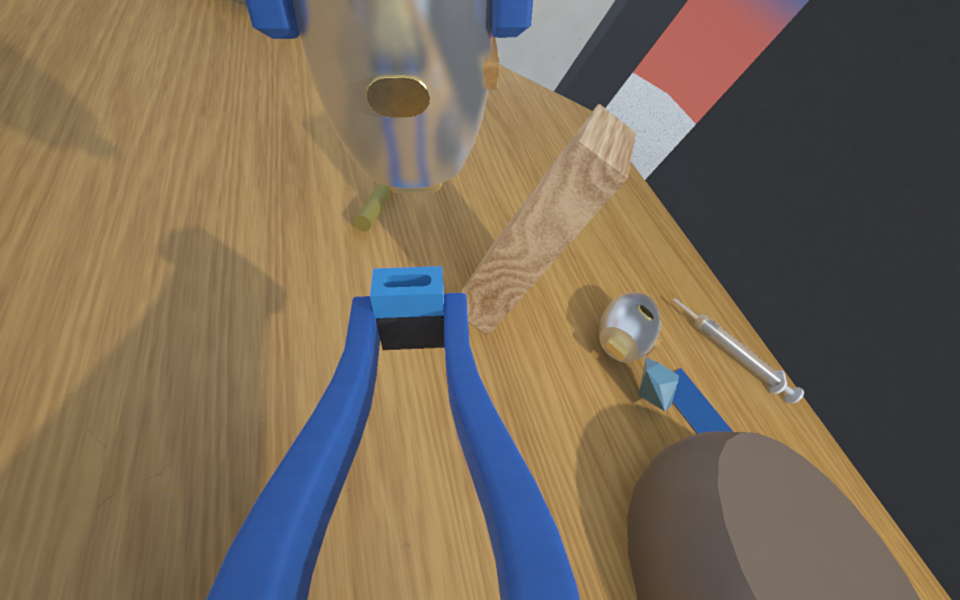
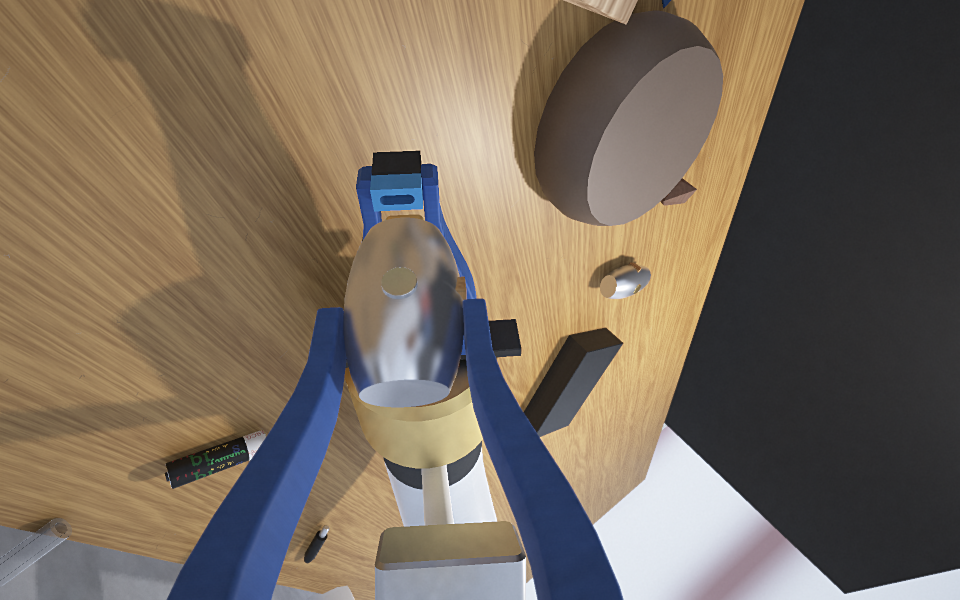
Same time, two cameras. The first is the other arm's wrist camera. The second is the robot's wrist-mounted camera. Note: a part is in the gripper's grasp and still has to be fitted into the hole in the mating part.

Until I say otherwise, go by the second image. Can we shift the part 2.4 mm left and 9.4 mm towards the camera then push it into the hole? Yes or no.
No. That move goes the wrong way. Swing the part's tail end 6 degrees towards the camera, pivoting on its tip. Move the part 2.4 mm left and 9.4 mm away from the camera. Then slide it straight in.
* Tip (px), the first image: (415, 186)
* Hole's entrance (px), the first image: (407, 280)
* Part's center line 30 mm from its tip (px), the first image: (400, 54)
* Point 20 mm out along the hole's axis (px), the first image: (397, 216)
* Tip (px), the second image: (404, 219)
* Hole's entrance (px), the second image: (397, 199)
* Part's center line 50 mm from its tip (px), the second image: (404, 368)
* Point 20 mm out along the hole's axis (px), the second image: (396, 239)
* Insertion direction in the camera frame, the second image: [-0.09, -0.76, 0.64]
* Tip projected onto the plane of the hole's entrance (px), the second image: (405, 177)
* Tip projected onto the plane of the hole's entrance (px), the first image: (422, 254)
